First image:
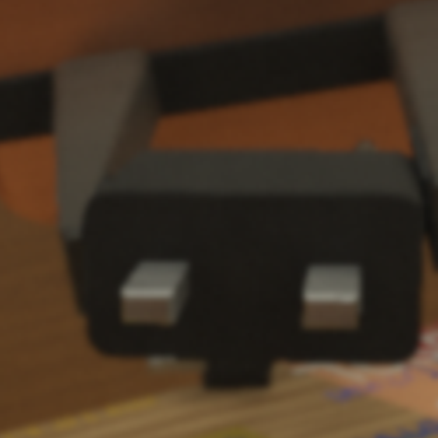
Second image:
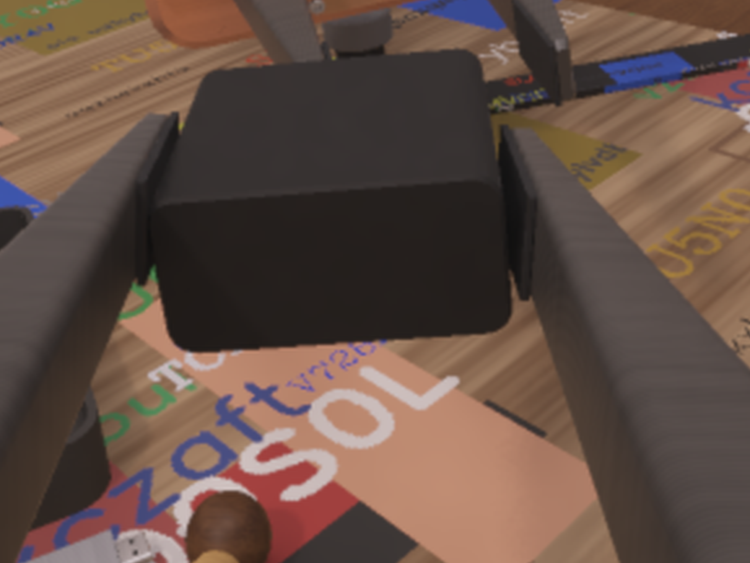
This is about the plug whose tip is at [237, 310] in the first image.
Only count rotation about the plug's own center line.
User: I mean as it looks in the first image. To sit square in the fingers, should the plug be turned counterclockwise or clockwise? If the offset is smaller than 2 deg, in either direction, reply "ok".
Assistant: counterclockwise
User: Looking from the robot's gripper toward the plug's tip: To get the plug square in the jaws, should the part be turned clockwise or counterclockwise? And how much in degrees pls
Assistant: clockwise, 9 deg
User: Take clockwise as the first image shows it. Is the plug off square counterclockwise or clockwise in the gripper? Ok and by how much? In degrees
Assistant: clockwise, 9 deg
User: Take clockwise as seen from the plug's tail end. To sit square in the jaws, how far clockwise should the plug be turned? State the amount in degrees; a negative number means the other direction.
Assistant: 9
